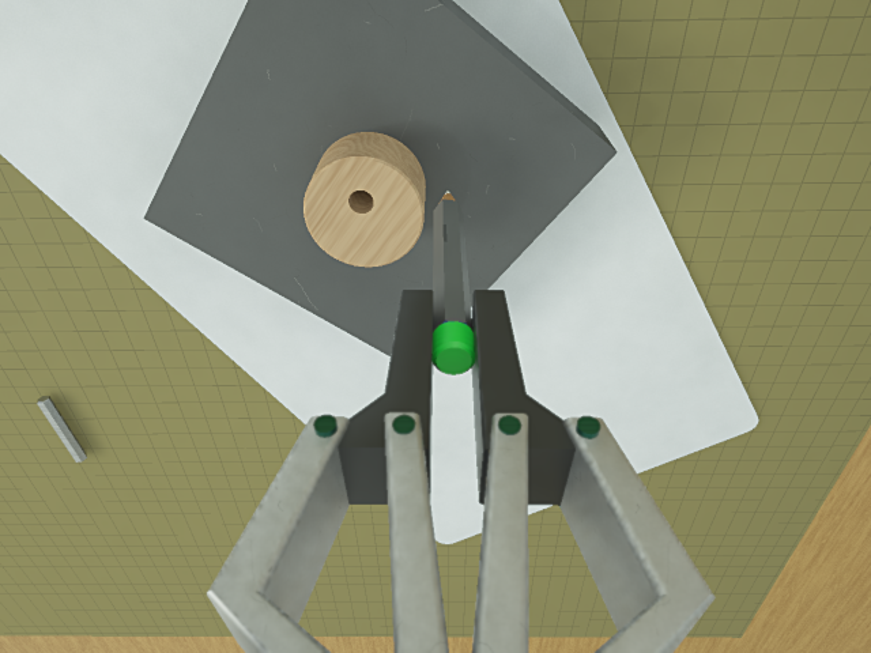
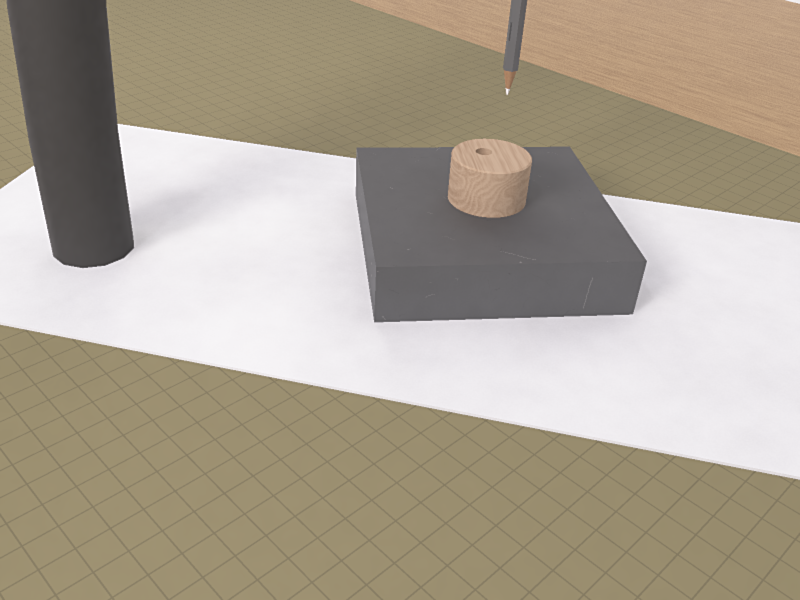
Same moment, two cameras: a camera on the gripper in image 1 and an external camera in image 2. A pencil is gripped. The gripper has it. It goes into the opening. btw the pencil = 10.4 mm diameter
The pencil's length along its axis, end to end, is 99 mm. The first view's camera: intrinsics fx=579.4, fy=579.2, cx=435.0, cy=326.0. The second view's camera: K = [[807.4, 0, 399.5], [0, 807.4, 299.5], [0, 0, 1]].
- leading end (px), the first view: (447, 192)
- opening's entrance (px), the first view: (361, 202)
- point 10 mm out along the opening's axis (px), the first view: (358, 212)
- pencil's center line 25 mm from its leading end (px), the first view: (448, 221)
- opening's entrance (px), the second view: (483, 151)
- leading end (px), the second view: (507, 94)
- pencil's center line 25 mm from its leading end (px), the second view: (511, 57)
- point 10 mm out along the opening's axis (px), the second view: (485, 137)
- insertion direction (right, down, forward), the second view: [-0.05, 0.82, 0.57]
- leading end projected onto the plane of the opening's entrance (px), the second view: (502, 130)
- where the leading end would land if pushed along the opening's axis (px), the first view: (447, 166)

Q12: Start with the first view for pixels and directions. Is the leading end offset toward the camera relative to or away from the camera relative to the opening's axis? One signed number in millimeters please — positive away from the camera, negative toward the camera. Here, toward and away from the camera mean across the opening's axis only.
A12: -21.3

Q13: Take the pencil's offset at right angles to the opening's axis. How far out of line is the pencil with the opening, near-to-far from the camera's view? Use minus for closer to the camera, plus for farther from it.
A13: -21.3 mm

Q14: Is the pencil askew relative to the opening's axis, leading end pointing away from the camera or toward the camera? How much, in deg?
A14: 0°

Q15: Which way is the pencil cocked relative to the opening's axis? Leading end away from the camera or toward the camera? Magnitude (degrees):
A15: 0°

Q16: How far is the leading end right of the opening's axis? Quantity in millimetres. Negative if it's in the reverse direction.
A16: 33.5

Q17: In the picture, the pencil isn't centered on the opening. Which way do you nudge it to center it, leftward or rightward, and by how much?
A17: Leftward, 33.5 mm
